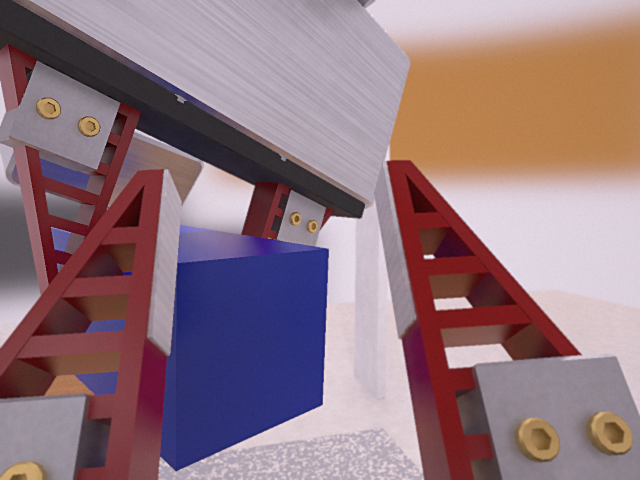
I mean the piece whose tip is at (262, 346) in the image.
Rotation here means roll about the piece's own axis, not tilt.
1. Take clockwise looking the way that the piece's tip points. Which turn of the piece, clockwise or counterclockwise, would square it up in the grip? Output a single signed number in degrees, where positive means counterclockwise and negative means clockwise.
19.0

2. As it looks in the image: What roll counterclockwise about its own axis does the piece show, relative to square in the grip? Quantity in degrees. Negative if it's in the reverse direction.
19.0
